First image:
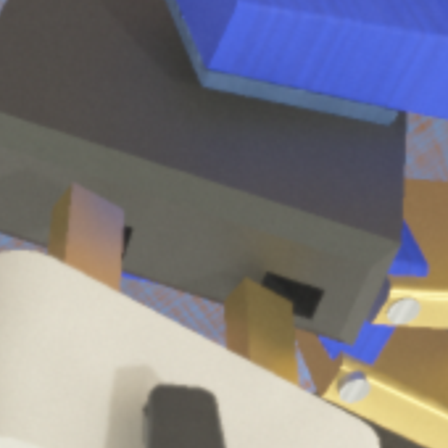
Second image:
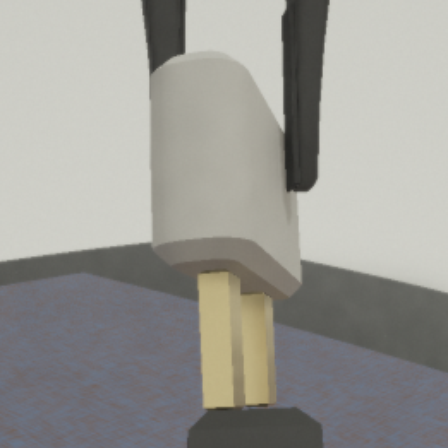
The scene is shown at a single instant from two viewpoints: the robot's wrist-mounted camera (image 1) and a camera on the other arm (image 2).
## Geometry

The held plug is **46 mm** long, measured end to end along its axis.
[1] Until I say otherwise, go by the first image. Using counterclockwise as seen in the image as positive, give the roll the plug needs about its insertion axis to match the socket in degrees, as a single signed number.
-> 19
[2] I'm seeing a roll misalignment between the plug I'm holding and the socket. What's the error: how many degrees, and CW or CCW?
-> 19° CW
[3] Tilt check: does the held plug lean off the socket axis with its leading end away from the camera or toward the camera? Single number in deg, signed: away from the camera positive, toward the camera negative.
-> -1
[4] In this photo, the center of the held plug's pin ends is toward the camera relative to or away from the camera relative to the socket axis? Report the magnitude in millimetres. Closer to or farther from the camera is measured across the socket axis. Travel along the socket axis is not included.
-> Toward, 3.0 mm
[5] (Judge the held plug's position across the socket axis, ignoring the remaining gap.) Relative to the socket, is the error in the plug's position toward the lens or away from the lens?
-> Toward the lens
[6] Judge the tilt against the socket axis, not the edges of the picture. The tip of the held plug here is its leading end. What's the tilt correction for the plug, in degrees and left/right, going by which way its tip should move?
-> 8° right
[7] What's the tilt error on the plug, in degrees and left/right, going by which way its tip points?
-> 8° left
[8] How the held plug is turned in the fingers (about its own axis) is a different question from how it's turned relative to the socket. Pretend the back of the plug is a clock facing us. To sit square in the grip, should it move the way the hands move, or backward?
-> It should move backward, 24°.
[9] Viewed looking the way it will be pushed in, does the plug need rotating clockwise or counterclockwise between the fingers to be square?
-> counterclockwise
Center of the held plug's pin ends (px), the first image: (175, 253)
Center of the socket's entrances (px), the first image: (194, 265)
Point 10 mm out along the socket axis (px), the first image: (181, 320)
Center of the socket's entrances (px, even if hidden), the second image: (227, 426)
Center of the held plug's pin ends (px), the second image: (244, 408)
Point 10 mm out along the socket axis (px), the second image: (224, 357)
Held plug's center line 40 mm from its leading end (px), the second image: (233, 146)
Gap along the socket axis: 2.9 mm
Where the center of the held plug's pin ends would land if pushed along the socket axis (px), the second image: (245, 427)
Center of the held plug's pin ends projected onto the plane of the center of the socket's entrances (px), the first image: (179, 238)
